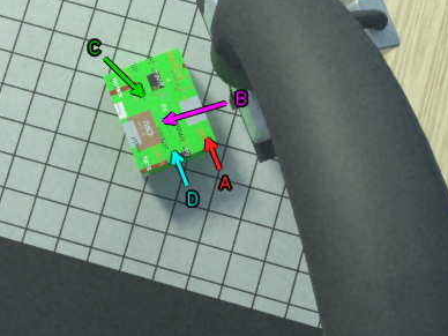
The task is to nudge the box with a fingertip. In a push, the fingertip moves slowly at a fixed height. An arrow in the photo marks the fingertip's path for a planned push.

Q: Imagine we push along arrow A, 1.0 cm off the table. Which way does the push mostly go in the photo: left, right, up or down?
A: up

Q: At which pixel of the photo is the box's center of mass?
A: (160, 113)

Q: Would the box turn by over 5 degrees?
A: Yes
